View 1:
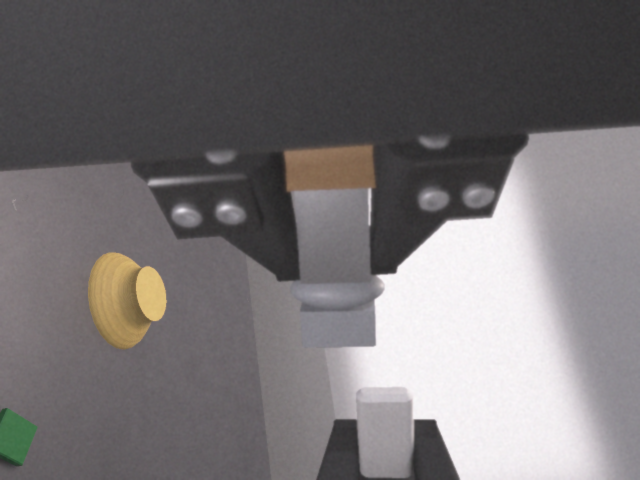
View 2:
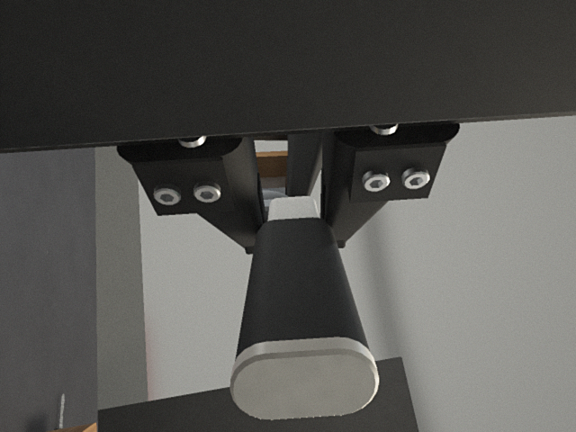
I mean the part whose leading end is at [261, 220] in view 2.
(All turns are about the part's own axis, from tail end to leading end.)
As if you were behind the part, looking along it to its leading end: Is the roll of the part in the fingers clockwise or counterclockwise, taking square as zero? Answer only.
Clockwise
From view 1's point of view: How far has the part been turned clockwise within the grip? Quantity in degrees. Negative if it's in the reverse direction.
3
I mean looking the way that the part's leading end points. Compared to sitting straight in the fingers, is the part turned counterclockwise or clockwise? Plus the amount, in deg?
Clockwise, 3°
